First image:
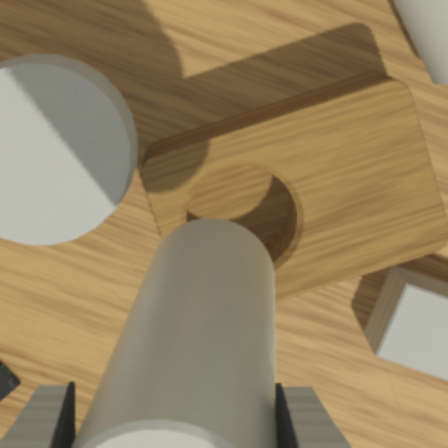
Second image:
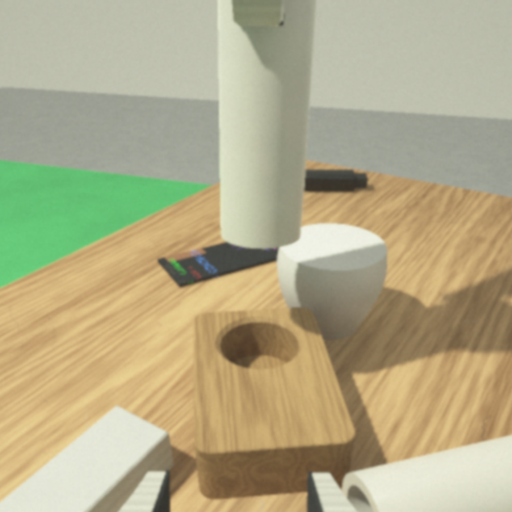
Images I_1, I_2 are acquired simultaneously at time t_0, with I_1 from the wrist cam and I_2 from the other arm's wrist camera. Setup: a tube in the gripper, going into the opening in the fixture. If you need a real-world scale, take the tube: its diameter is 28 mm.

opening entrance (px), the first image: (242, 221)
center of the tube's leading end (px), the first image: (211, 278)
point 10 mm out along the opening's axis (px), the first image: (244, 232)
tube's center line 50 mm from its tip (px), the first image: (190, 384)
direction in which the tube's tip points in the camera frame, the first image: [0.10, -0.19, 0.98]
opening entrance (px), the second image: (259, 340)
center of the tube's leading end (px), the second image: (260, 234)
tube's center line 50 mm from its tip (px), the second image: (265, 75)
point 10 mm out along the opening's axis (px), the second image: (259, 319)
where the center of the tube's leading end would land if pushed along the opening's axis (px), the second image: (260, 326)
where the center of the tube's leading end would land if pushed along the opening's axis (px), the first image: (206, 227)

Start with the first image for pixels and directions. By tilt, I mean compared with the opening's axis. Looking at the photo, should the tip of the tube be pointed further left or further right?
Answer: It should be pointed further left.
